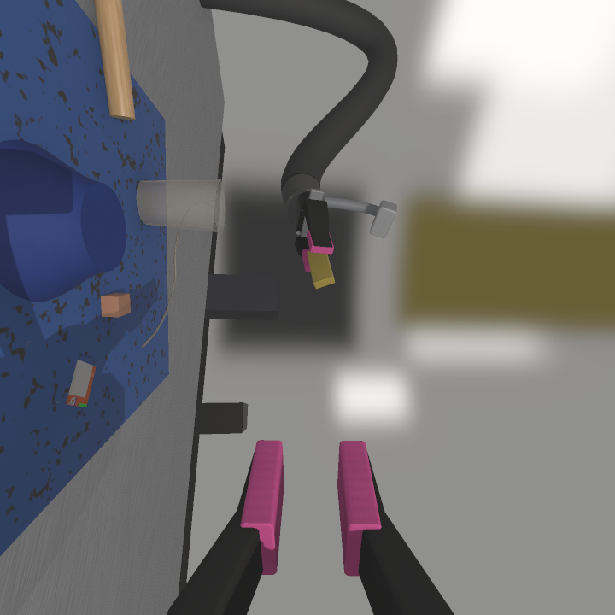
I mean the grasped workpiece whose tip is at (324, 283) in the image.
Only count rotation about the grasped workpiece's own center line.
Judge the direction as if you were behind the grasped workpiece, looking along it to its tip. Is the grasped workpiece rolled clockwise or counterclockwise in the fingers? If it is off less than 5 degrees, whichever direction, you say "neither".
clockwise
